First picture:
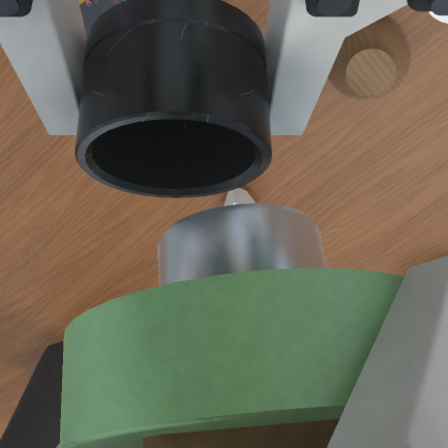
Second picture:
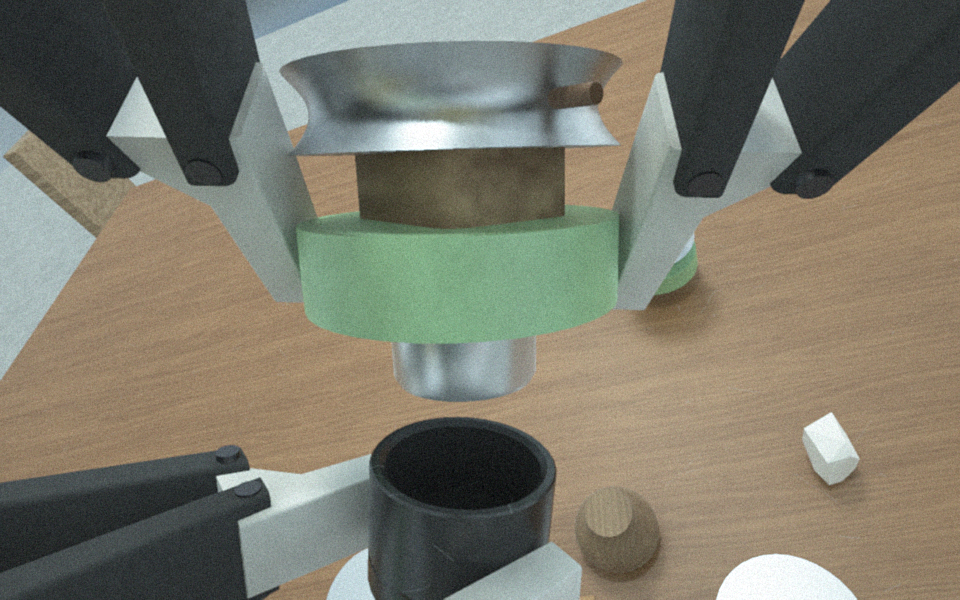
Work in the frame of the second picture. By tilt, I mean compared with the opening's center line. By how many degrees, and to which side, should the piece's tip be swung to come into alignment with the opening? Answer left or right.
5 degrees, left
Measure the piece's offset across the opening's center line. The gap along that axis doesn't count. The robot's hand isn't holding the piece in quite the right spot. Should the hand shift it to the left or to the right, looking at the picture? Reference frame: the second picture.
It should shift it to the right.
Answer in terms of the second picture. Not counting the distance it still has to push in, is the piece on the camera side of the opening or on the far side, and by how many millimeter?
On the far side, 13.2 mm.
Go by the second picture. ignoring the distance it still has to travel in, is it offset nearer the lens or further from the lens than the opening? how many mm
further from the lens, 13.2 mm
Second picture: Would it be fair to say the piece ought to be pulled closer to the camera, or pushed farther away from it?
pulled
